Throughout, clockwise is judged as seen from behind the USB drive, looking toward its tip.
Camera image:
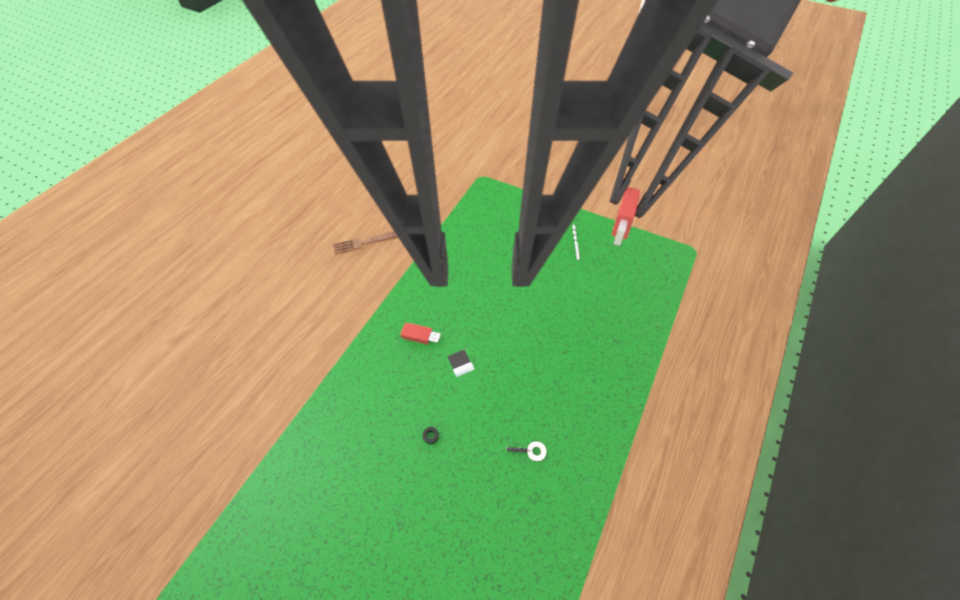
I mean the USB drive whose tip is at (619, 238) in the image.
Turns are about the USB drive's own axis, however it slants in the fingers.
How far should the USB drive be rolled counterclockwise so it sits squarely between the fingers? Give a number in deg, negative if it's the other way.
18
